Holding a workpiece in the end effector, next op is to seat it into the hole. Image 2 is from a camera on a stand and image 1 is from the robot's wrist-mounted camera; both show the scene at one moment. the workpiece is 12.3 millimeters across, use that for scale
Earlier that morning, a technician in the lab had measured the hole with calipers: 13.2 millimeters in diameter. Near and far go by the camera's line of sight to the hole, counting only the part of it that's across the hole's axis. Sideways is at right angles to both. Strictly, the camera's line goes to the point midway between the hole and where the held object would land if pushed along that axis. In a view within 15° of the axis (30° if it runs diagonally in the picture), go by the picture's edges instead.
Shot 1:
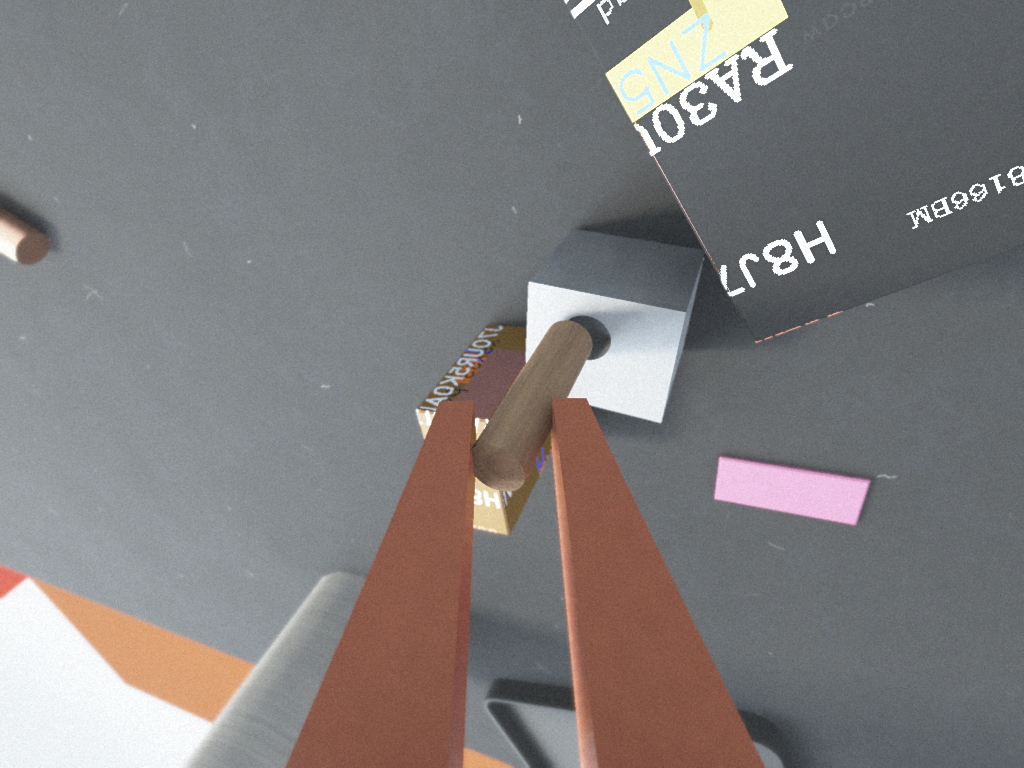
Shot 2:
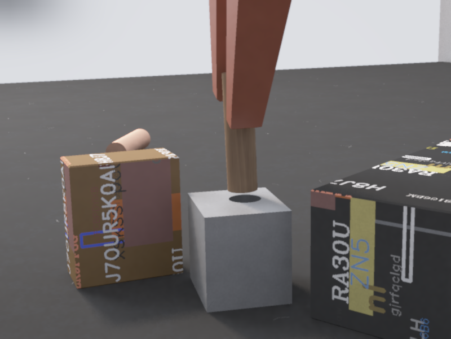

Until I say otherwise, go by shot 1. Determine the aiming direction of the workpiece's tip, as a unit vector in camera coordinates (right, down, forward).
[0.37, -0.58, 0.72]
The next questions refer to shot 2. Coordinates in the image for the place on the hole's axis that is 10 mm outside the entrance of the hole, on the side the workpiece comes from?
x=244, y=174
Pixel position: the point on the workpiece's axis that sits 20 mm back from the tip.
x=240, y=141
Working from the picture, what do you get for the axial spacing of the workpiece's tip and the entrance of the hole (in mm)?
3 mm
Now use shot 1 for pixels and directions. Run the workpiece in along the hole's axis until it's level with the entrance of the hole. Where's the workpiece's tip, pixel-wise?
x=572, y=335
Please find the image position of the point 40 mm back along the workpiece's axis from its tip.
x=510, y=443
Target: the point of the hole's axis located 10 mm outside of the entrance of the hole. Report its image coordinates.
x=574, y=358
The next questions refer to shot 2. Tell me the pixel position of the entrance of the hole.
x=244, y=198
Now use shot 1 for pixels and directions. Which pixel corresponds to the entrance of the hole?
x=585, y=338
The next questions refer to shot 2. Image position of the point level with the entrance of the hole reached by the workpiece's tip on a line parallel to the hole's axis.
x=242, y=196
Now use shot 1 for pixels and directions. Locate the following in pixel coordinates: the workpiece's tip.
x=569, y=341
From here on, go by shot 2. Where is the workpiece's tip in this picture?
x=242, y=189
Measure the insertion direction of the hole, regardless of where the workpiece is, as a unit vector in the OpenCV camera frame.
[0.02, 0.98, 0.21]
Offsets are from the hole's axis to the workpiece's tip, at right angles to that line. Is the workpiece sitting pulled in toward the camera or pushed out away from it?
Pushed out away from the camera, 3 mm.
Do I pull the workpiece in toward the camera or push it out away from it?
Pull it in toward the camera, 3 mm.
